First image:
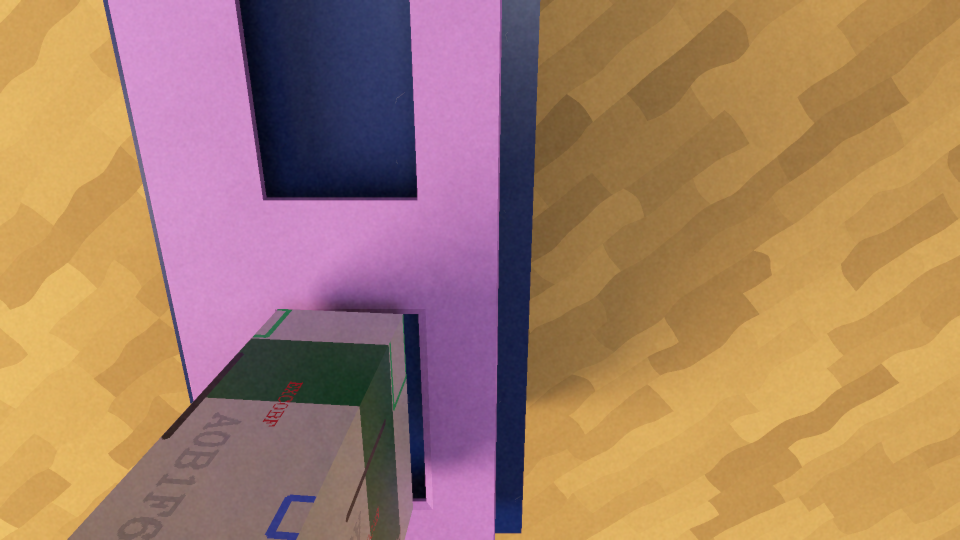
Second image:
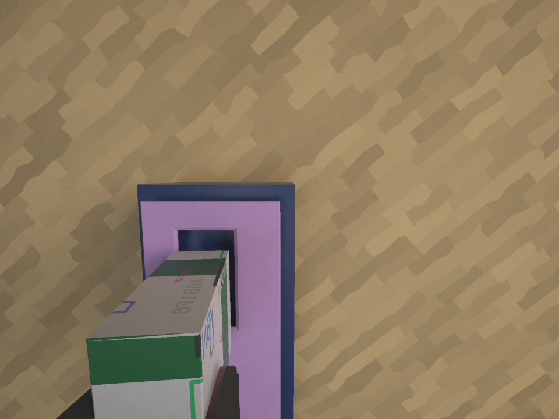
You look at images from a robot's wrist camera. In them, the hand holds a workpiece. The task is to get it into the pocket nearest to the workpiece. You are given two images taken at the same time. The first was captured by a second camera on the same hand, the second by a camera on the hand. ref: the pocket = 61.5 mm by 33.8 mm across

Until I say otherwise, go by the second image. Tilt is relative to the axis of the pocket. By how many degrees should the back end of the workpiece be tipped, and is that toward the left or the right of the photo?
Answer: 5.4°, toward the left.

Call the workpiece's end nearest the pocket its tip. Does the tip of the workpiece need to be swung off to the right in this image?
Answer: Yes.

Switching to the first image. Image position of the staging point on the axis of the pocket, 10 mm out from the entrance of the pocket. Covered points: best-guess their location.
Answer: [353, 440]

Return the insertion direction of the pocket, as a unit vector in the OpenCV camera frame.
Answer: [0.00, -0.39, 0.92]

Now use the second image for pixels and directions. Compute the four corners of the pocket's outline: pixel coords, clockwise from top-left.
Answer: [176, 230], [233, 230], [235, 328], [181, 328]

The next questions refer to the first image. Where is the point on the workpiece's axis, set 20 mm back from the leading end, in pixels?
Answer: [324, 465]

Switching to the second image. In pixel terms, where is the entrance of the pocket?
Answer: [206, 280]

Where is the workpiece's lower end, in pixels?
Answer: [203, 299]

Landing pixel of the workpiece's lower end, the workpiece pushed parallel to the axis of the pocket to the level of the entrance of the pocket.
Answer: [207, 292]

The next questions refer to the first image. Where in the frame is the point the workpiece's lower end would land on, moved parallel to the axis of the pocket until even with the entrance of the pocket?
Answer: [356, 393]

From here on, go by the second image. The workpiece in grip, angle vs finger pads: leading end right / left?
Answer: Left

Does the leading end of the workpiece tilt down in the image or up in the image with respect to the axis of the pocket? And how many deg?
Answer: 0.9° up

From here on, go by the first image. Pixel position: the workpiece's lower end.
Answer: [350, 413]

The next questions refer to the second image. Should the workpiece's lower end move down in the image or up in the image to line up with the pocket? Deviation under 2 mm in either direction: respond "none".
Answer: Up

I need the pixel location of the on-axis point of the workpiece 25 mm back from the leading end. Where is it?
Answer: [194, 322]

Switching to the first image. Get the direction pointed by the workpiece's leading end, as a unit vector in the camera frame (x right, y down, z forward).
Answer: [0.09, -0.37, 0.92]

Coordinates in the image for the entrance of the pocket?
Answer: [360, 417]
